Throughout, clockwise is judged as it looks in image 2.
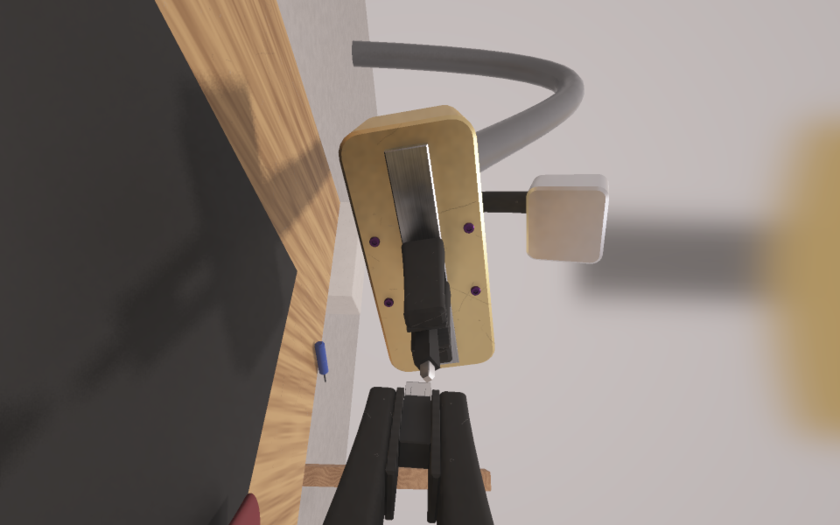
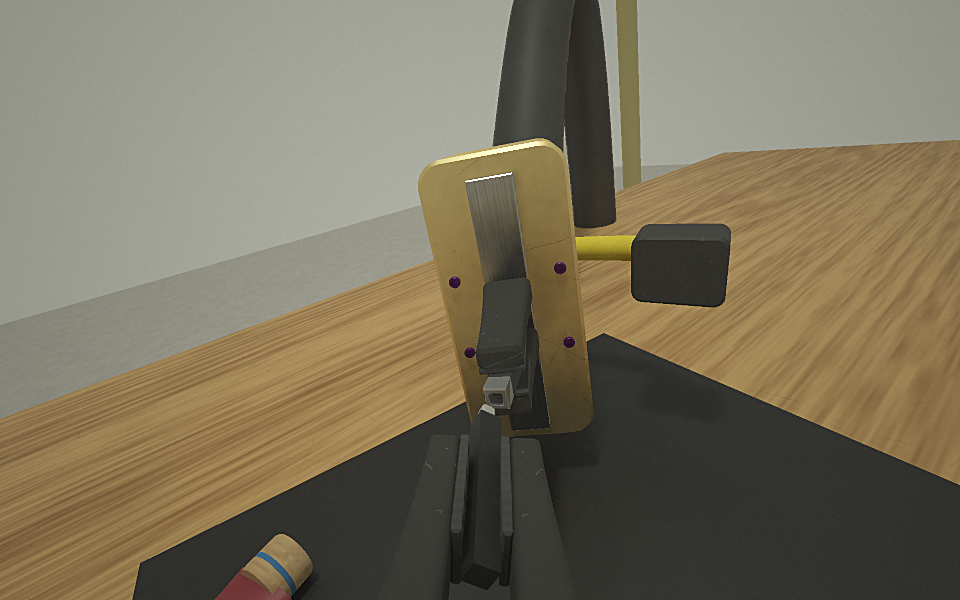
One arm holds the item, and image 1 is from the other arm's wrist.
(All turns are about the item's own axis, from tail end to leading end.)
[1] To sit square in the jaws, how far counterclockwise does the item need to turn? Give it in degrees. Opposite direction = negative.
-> 26
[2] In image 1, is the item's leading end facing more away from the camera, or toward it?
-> Toward
